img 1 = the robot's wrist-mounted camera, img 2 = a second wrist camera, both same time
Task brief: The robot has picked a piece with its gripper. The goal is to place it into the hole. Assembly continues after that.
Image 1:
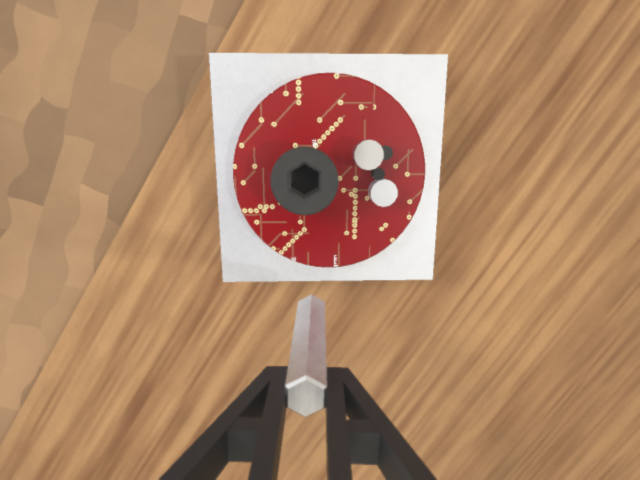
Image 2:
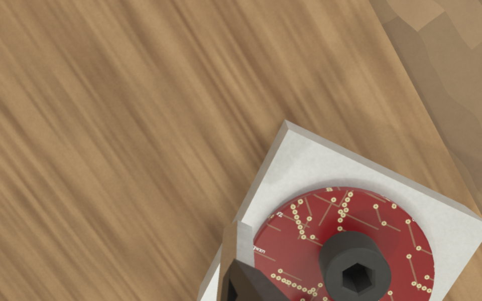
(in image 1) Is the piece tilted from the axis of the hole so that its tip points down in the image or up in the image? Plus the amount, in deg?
down, 1°
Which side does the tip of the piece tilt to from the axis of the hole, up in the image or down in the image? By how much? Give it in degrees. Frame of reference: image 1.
down, 1°
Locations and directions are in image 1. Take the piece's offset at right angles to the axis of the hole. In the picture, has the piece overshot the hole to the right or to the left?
It has overshot to the right.
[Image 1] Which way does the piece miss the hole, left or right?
right
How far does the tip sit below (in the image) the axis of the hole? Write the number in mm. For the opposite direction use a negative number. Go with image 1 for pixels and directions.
34
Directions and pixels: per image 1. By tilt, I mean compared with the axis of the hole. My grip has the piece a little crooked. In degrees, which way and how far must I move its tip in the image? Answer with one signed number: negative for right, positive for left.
2°
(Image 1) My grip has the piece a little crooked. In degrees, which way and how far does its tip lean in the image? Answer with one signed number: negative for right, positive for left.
-2°
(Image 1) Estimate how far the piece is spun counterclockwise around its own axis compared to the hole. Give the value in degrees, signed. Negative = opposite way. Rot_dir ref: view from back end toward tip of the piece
-1
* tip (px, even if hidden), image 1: x=311, y=308
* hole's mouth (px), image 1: x=304, y=181
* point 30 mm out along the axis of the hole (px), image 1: x=304, y=196
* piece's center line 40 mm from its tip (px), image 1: x=305, y=397
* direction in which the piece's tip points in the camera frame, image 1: [0.00, -0.21, 0.98]
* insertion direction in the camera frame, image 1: [-0.03, -0.23, 0.97]
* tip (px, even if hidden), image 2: x=238, y=234
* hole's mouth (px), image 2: x=357, y=279
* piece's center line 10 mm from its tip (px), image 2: x=238, y=252
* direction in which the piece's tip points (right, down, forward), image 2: [0.00, -0.21, 0.98]
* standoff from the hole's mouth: 2 mm
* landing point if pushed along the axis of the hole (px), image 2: x=238, y=231
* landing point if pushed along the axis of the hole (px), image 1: x=311, y=305
